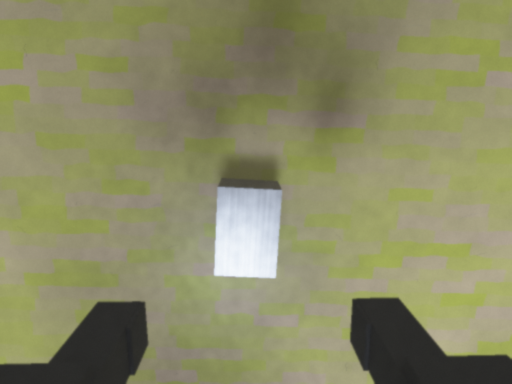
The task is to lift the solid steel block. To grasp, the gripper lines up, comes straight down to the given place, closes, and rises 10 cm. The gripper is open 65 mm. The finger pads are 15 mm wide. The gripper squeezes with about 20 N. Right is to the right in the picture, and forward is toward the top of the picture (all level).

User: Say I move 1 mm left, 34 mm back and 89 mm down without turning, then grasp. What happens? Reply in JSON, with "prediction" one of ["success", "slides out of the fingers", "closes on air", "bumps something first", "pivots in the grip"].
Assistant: {"prediction": "closes on air"}

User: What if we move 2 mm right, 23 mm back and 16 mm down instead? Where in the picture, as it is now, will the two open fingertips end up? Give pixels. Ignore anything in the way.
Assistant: (168, 353) and (340, 350)

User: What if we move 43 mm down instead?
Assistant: (174, 266) and (322, 264)

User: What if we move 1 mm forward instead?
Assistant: (146, 318) and (350, 315)

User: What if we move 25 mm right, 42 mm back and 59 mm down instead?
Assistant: (234, 330) and (361, 328)

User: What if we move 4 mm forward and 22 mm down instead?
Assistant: (162, 281) and (334, 278)

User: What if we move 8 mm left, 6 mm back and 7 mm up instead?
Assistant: (114, 352) and (328, 349)

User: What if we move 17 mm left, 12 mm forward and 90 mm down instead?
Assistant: (159, 212) and (275, 211)
